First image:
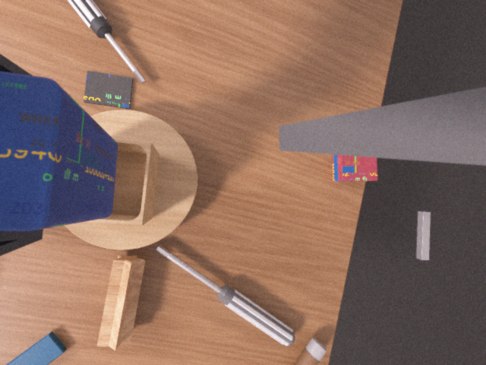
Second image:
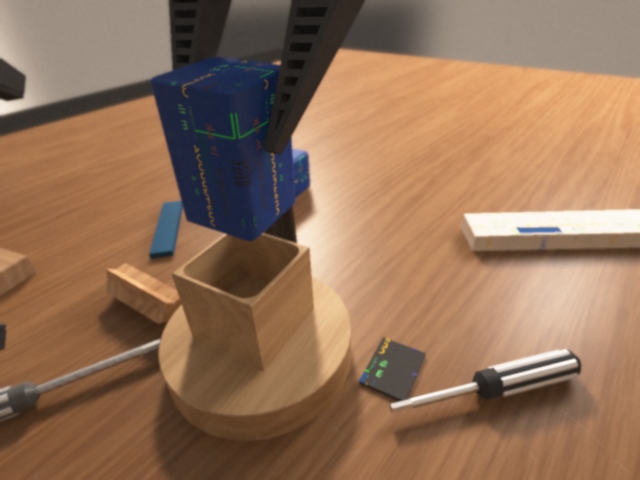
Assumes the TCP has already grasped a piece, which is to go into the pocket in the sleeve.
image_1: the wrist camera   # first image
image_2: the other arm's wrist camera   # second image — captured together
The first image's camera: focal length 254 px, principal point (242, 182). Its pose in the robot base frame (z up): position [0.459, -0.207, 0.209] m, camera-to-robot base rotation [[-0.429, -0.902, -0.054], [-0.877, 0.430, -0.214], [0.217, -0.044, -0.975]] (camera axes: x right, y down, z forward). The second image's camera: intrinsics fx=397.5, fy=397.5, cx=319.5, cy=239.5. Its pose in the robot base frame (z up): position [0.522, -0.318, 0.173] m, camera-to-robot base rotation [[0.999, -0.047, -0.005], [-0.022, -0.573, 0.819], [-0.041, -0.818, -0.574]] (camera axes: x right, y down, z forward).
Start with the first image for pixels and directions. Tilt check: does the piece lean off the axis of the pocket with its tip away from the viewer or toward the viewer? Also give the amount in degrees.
1° away
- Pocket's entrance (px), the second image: (242, 259)
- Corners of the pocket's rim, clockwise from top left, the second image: (177, 272), (236, 226), (304, 248), (250, 302)
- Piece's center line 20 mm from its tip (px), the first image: (47, 169)
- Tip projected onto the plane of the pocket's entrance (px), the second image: (250, 252)
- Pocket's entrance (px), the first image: (102, 179)

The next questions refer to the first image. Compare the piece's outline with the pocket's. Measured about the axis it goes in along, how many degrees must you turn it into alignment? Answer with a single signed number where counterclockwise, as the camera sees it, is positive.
-3 degrees

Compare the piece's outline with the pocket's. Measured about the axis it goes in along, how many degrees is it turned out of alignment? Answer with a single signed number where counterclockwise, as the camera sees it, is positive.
+3 degrees
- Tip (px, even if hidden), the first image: (70, 175)
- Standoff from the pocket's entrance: 23 mm

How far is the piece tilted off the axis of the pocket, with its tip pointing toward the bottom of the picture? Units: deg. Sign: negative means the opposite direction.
3
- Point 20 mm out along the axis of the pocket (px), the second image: (235, 223)
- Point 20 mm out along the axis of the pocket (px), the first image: (88, 177)
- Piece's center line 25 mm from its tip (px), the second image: (234, 158)
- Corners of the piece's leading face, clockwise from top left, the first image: (28, 133), (117, 140), (110, 216), (19, 214)
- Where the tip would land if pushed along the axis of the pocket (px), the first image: (90, 179)
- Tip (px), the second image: (242, 210)
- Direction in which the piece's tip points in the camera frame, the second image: [0.01, 0.80, 0.60]

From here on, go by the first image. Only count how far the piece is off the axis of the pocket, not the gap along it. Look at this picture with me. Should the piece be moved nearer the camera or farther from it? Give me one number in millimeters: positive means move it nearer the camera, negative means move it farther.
+6 mm

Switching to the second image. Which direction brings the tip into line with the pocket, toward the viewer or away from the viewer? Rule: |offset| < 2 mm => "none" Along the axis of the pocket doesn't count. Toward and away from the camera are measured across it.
Toward
